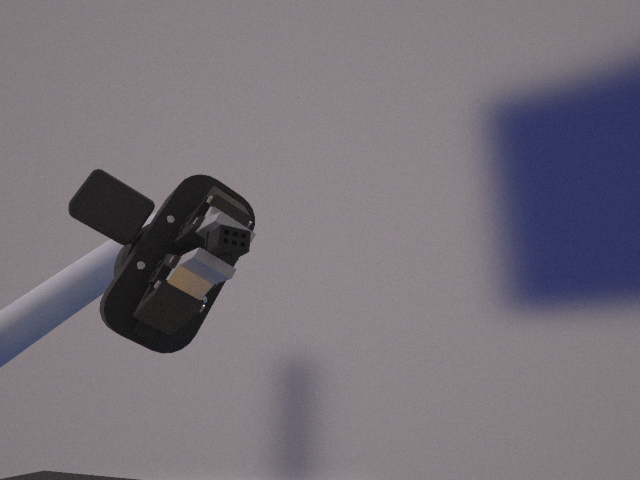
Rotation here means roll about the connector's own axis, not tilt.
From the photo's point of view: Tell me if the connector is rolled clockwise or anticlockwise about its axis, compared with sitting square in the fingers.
Anticlockwise
